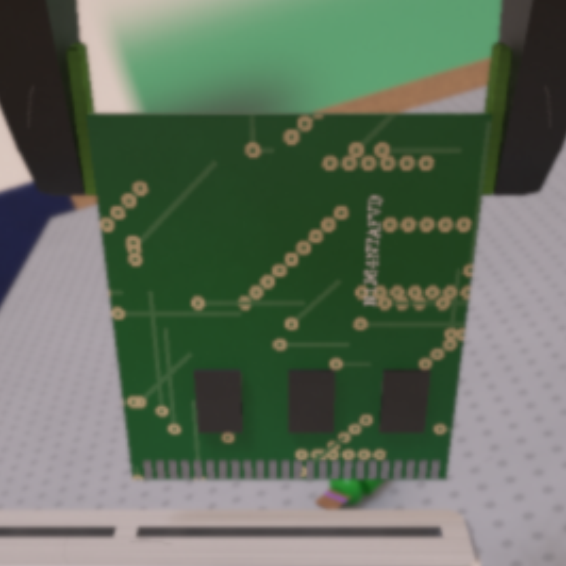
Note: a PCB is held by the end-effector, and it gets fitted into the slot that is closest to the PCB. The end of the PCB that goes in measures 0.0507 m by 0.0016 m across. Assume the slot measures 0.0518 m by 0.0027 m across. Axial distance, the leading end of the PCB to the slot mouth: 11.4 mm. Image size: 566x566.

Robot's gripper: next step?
It's lined up and straight, so push it straight in.
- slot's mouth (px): (289, 531)
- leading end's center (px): (289, 477)
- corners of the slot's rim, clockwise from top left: (138, 526), (440, 526), (443, 536), (135, 536)
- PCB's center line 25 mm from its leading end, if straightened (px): (289, 341)
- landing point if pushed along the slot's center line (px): (289, 531)
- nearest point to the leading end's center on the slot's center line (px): (289, 477)
